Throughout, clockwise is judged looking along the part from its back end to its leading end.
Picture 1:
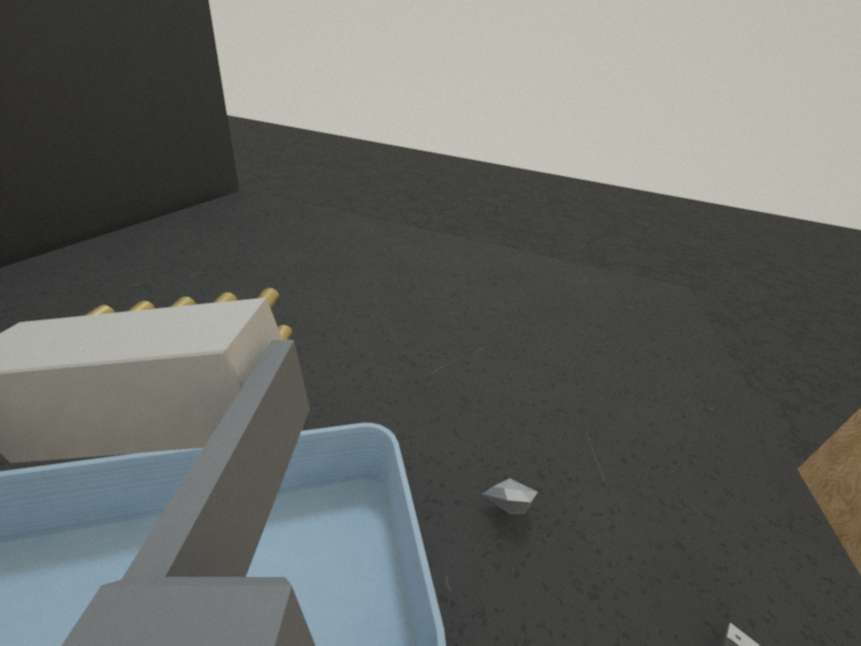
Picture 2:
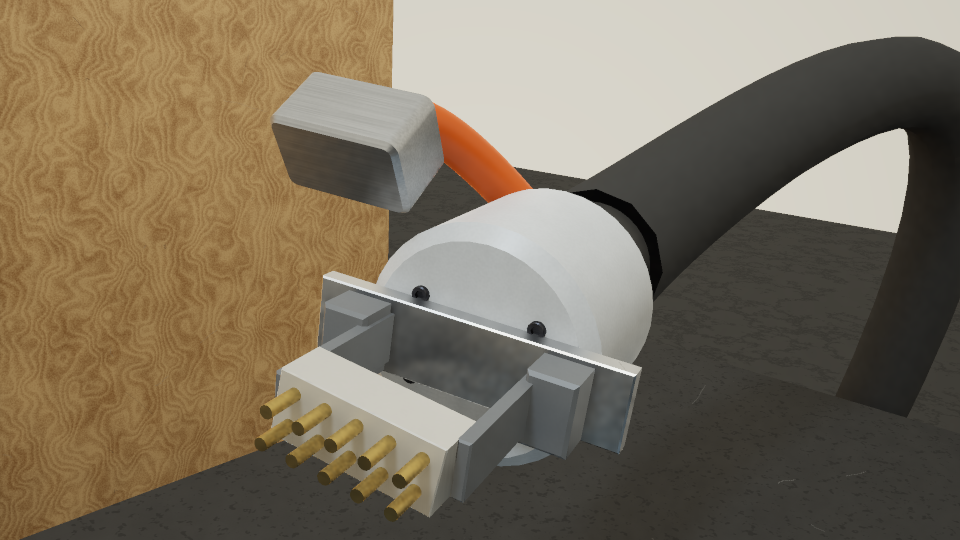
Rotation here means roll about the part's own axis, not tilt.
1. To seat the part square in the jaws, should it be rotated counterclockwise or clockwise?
clockwise
